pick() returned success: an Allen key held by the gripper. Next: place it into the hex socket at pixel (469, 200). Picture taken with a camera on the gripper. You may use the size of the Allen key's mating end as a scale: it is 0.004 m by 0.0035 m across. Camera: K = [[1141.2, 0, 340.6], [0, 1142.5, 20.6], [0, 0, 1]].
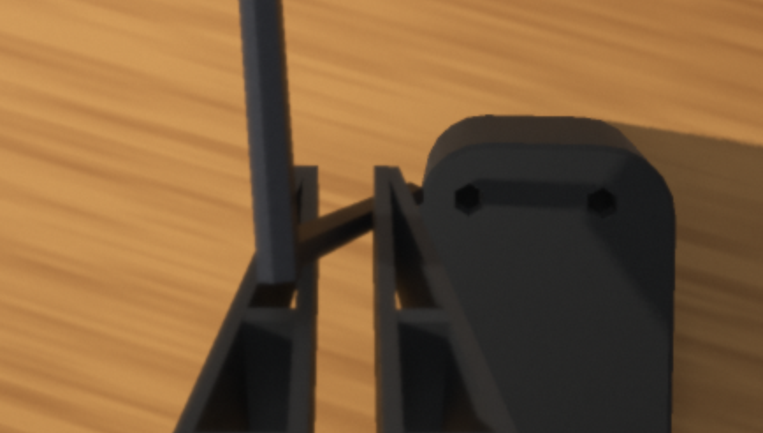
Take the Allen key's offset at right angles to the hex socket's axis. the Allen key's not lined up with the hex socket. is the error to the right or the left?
to the left

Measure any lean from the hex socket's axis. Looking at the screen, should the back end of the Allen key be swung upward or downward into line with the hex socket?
downward

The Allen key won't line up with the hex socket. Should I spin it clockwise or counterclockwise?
Spin it 6° clockwise.

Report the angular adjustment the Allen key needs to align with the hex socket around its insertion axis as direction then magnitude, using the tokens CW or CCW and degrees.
CW 6

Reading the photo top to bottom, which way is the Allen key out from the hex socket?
Toward the top

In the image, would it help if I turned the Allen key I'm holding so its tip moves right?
No
